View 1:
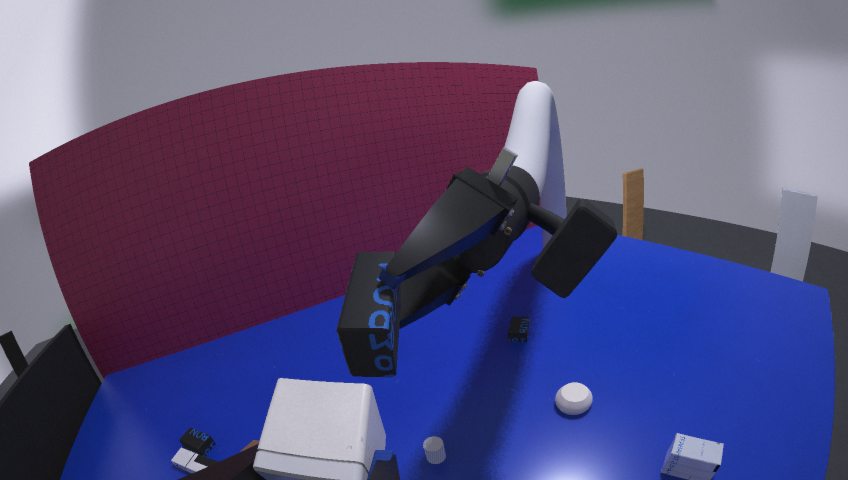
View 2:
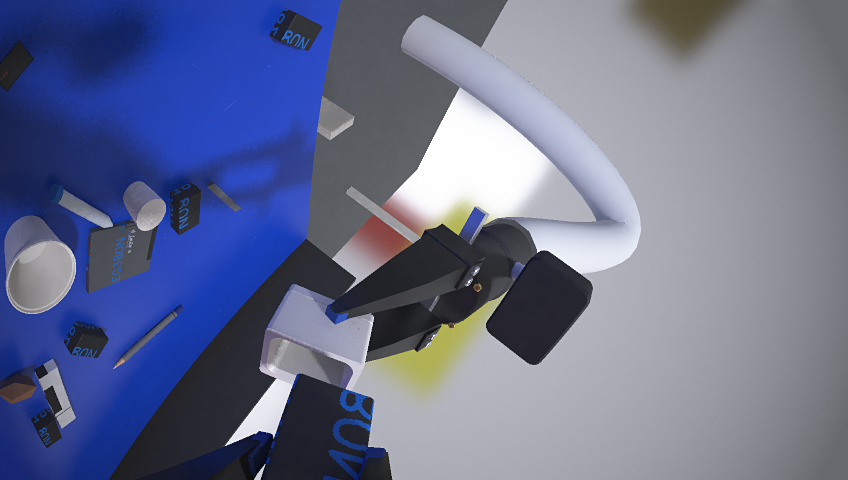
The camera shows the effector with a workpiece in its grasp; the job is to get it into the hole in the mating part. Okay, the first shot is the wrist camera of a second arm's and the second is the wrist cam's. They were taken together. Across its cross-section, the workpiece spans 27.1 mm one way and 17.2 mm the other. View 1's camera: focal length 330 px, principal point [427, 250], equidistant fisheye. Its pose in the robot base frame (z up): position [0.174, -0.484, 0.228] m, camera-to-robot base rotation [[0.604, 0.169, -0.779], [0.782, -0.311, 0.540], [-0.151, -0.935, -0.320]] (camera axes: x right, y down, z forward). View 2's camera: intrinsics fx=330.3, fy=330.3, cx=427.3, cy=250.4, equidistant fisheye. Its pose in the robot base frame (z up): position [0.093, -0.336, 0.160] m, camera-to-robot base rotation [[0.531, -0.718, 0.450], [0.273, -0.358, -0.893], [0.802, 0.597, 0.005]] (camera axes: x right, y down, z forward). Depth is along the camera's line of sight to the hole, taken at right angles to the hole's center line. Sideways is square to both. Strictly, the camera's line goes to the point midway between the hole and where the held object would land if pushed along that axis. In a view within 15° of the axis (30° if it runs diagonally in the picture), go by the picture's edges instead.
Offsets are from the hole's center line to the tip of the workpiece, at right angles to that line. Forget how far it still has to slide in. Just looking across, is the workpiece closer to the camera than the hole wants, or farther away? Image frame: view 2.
closer

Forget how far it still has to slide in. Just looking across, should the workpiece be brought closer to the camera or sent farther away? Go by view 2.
farther away

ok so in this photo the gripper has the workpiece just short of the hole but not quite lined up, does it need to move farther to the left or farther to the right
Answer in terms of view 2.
farther to the left

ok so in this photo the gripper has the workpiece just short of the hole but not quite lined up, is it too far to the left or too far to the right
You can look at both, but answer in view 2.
too far to the right

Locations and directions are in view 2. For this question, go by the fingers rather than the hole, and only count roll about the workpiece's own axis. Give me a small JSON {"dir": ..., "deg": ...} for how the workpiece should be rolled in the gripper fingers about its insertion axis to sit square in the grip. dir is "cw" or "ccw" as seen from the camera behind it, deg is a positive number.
{"dir": "ccw", "deg": 24}

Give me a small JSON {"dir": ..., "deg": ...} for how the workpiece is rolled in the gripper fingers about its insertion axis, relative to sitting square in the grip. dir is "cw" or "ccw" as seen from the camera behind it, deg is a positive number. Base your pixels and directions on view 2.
{"dir": "cw", "deg": 24}

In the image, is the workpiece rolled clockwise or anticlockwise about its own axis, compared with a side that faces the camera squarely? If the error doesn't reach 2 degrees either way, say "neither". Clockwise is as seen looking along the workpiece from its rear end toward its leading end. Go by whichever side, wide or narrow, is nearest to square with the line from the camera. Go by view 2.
clockwise

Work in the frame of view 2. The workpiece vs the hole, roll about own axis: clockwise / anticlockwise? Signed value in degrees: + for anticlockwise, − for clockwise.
0

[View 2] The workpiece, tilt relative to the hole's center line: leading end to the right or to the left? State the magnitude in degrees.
0 degrees

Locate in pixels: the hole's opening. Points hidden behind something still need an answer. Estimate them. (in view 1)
[336, 412]

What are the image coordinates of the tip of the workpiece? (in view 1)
[367, 356]

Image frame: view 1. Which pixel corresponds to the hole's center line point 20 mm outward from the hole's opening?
[344, 365]

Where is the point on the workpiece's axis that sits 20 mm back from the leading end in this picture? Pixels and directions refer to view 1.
[373, 314]

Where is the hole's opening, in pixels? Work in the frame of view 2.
[307, 369]

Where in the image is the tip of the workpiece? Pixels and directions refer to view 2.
[331, 397]

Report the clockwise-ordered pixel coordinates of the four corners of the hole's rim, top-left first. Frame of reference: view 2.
[275, 339], [350, 368], [337, 394], [270, 369]

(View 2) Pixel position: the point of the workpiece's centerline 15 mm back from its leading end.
[322, 434]

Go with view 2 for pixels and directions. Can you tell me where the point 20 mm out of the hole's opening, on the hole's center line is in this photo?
[293, 409]

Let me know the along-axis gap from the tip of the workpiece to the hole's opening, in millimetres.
16.4

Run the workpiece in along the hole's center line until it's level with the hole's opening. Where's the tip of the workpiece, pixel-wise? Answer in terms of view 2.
[340, 363]

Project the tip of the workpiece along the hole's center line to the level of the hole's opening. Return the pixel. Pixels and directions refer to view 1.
[362, 398]
